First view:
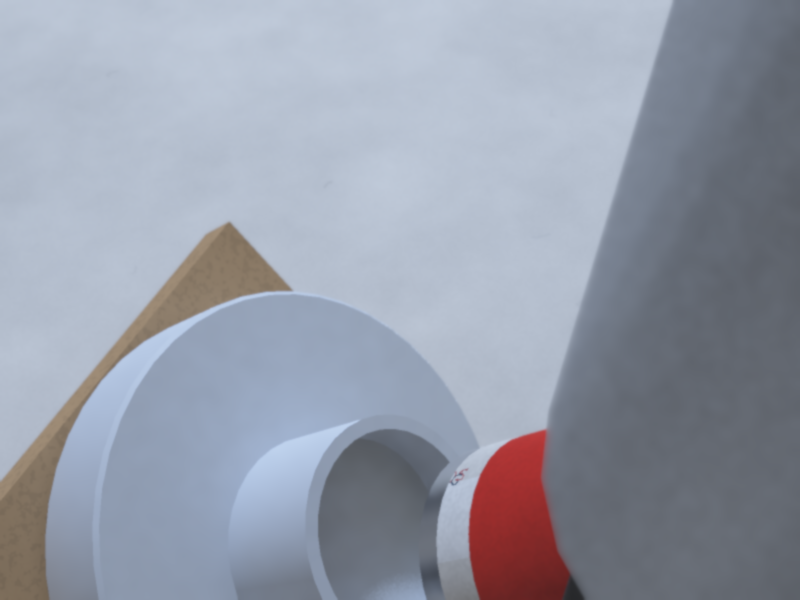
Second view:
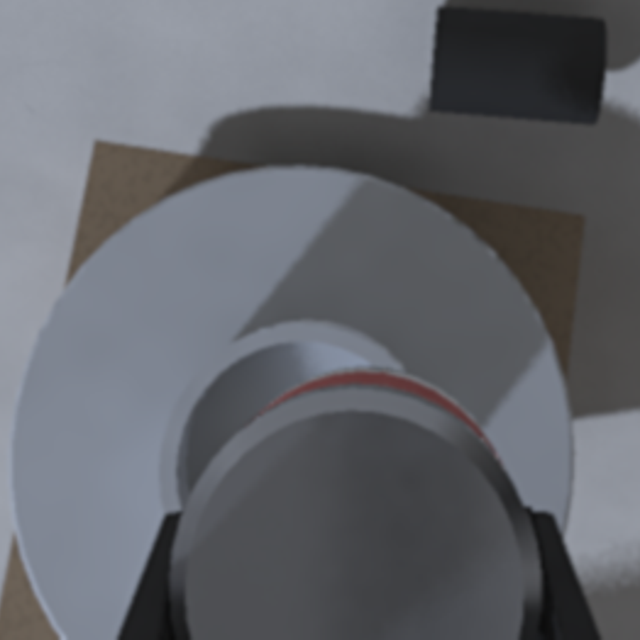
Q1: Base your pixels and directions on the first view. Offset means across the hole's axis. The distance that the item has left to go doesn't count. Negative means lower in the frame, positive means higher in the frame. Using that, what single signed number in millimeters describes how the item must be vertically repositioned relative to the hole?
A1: +7.7 mm
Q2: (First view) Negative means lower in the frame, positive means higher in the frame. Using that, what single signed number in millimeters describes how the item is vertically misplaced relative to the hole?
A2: -7.7 mm
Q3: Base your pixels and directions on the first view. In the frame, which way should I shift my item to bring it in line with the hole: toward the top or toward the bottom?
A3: top
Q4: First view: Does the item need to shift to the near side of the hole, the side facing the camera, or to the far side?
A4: far
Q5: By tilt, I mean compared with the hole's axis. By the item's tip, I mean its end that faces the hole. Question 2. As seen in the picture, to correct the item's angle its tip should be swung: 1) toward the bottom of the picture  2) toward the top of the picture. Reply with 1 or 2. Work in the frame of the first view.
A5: 2
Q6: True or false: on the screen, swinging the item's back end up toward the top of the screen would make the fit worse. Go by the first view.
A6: True
